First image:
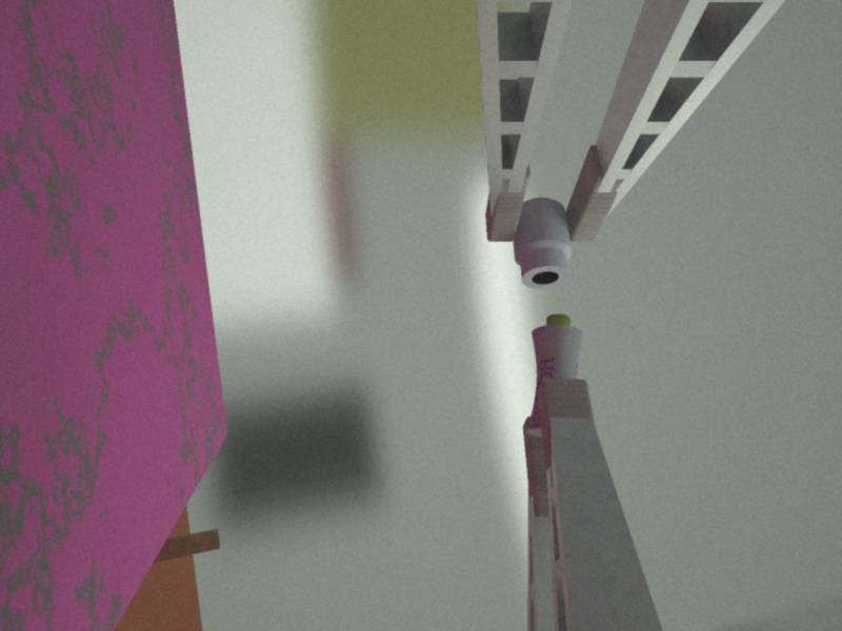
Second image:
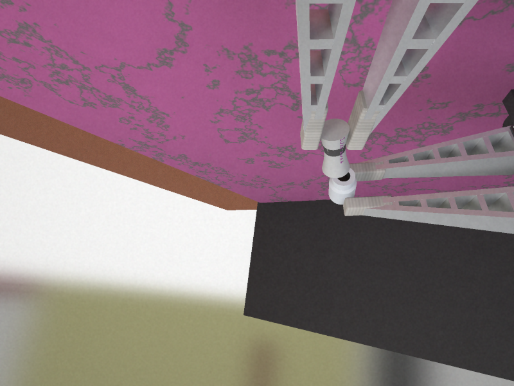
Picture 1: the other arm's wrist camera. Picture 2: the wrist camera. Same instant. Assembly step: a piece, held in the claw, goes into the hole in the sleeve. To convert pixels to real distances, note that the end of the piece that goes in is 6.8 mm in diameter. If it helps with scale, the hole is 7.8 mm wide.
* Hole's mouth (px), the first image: (545, 278)
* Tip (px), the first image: (558, 318)
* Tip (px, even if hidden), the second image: (336, 173)
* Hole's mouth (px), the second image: (343, 175)
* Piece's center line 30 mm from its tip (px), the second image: (333, 134)
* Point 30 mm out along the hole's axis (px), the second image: (347, 145)
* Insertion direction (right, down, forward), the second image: [0.18, 0.46, 0.87]
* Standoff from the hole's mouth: 10.4 mm
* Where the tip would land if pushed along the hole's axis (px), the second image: (335, 182)
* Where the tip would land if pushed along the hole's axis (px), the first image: (554, 286)

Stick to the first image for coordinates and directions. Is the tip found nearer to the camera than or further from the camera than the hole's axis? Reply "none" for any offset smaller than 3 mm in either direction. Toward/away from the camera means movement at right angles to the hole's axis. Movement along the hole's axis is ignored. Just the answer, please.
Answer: Further

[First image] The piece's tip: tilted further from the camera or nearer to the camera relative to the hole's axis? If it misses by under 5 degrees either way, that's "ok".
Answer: ok

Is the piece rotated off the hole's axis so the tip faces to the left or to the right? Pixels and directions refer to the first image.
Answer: Right

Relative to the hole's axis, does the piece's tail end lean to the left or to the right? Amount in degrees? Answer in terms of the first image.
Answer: Left, 8.2 degrees
